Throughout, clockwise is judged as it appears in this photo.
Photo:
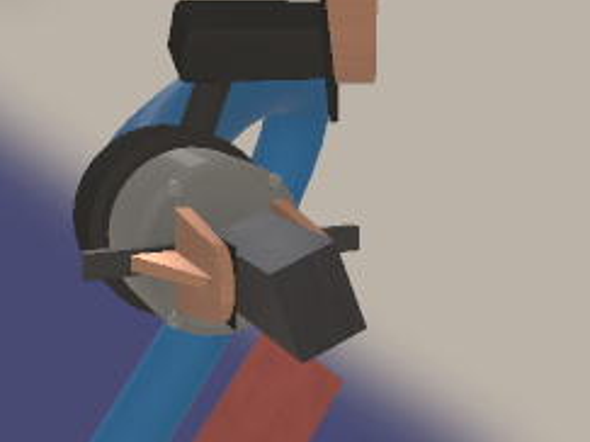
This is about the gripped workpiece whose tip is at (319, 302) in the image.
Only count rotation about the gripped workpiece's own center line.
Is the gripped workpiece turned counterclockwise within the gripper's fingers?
yes
